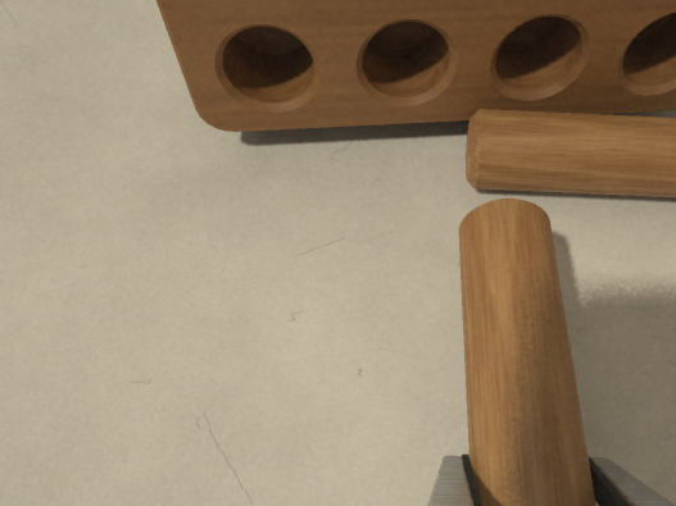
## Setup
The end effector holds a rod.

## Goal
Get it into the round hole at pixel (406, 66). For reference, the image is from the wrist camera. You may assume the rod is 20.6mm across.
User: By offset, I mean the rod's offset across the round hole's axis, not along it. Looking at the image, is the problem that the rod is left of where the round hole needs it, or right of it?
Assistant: It's right of it.
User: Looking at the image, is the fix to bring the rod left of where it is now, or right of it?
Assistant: The fix is to bring it left.
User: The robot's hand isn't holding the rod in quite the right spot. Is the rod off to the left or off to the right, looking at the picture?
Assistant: It's off to the right.
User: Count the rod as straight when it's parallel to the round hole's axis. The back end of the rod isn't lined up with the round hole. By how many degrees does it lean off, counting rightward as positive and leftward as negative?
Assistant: -6°
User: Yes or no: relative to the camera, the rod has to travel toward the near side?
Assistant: Yes
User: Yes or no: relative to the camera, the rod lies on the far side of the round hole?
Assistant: Yes
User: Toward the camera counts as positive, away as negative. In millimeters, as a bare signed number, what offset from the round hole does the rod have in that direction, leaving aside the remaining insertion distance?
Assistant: -14.0
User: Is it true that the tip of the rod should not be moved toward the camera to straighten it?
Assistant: No
